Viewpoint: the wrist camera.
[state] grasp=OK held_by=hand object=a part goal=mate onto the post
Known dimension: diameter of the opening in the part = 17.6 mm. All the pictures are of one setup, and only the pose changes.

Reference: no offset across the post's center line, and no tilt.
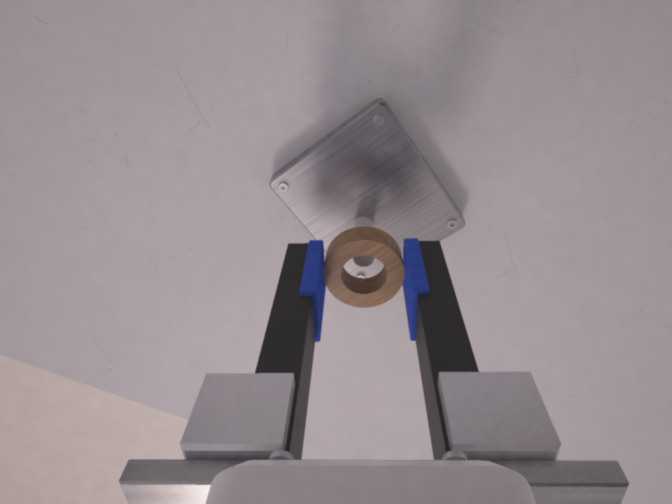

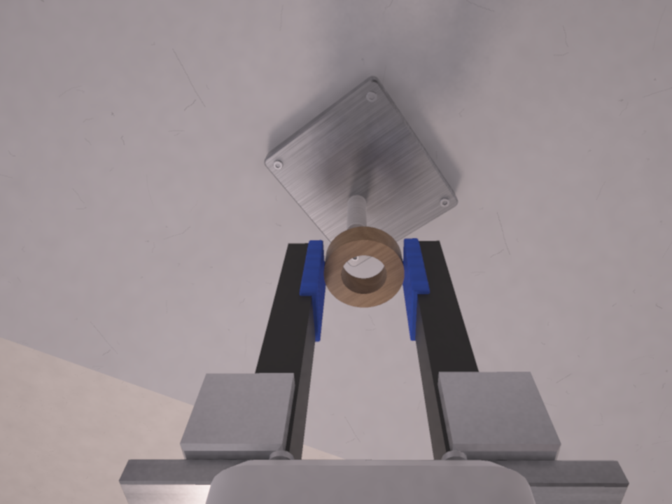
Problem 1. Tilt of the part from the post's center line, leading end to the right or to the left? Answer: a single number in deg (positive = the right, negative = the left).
0.0
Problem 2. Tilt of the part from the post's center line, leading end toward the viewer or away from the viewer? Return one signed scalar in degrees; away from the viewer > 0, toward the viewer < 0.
0.0
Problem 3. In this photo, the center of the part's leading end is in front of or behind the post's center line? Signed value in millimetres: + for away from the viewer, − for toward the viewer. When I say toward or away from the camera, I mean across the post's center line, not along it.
7.5
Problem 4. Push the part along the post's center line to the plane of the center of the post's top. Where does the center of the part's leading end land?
[363, 248]
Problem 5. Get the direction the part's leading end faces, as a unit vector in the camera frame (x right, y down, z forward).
[0.03, -0.50, 0.87]

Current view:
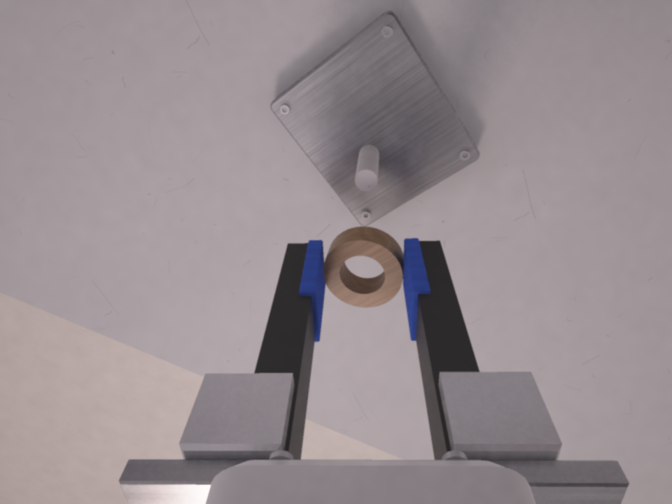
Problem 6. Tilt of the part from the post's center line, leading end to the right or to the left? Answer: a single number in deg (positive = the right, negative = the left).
4.5
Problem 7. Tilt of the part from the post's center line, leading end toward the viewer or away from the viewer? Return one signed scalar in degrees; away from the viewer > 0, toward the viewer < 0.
-0.8
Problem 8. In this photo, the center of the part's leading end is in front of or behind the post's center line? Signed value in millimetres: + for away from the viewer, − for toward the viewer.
32.2
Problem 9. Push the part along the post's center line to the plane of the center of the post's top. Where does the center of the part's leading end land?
[366, 254]
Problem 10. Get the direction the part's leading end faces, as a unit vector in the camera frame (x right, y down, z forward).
[0.17, -0.50, 0.85]

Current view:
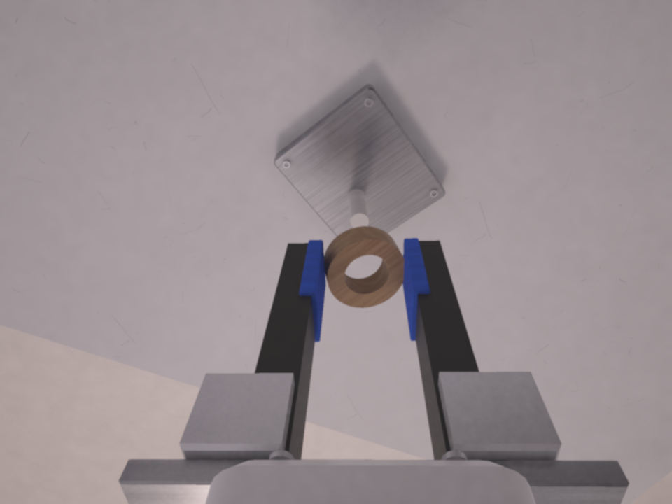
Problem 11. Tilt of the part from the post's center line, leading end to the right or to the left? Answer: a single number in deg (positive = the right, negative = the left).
-8.4
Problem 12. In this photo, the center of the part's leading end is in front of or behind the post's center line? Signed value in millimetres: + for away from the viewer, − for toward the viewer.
-1.5
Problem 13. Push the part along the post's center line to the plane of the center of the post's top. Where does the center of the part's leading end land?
[356, 219]
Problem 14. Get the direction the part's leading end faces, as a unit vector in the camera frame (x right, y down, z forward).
[-0.17, -0.48, 0.86]

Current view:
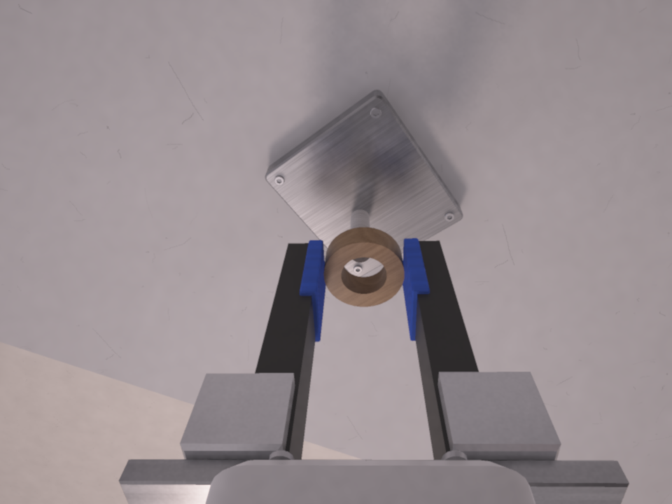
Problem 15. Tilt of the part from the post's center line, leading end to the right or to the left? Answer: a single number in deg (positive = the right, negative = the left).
0.0
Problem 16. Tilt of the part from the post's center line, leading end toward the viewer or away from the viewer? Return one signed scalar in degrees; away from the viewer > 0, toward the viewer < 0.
0.1
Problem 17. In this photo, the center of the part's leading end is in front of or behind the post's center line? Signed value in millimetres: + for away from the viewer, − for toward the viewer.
1.3
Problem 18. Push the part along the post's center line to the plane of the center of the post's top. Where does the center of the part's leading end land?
[363, 256]
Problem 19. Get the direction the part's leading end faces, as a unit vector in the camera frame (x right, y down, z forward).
[0.03, -0.55, 0.83]

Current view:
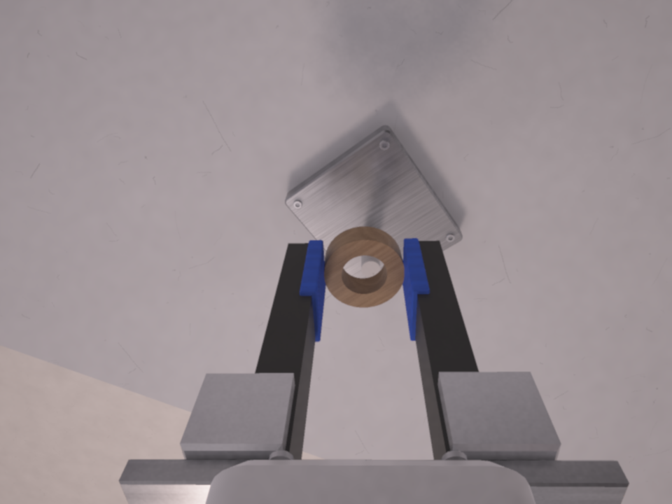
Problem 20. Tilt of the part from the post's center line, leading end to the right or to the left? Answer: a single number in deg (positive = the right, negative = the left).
-2.1
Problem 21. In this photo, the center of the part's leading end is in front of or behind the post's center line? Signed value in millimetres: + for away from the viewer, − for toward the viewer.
-16.1
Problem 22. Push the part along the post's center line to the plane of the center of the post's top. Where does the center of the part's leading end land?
[362, 238]
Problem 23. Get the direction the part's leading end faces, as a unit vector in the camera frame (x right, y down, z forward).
[0.00, -0.50, 0.87]

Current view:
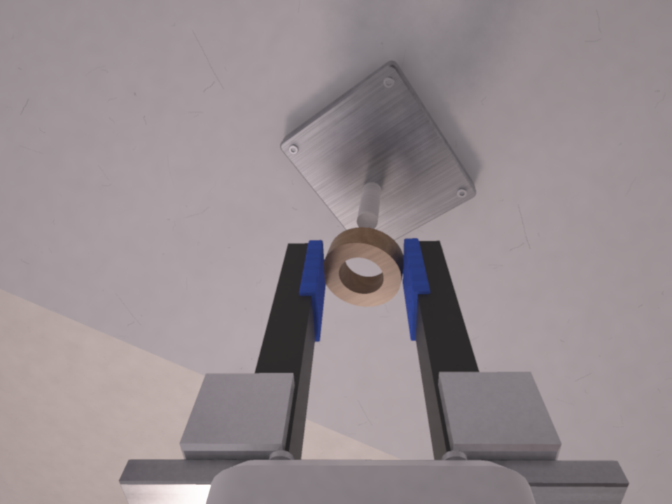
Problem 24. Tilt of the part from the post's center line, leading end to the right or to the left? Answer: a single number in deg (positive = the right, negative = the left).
5.0
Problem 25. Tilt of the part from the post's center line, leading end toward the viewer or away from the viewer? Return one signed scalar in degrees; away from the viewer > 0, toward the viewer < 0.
-3.1
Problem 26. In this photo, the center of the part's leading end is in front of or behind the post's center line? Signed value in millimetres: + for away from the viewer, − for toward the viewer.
11.4
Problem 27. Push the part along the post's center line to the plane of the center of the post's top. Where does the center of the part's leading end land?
[367, 245]
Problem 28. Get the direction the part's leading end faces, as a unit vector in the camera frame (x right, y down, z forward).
[0.21, -0.56, 0.80]

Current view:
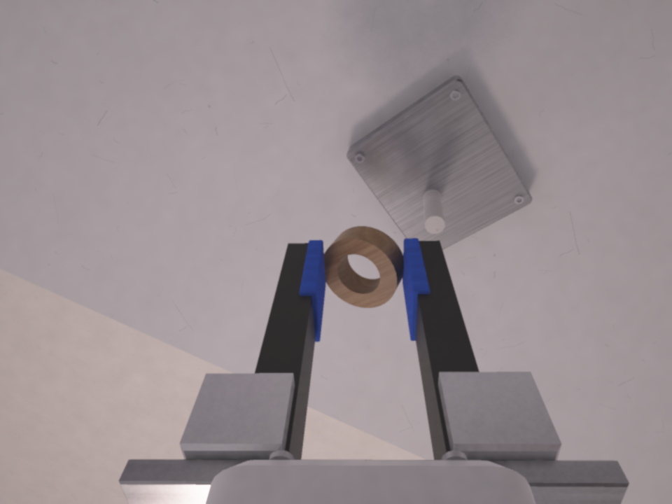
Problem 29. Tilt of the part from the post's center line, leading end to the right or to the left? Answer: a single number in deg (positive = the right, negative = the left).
15.4
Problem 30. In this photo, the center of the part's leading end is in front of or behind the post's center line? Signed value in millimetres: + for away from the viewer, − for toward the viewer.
4.7
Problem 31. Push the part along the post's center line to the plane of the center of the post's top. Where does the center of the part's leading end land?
[372, 233]
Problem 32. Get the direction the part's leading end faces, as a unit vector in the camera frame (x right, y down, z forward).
[0.38, -0.47, 0.80]
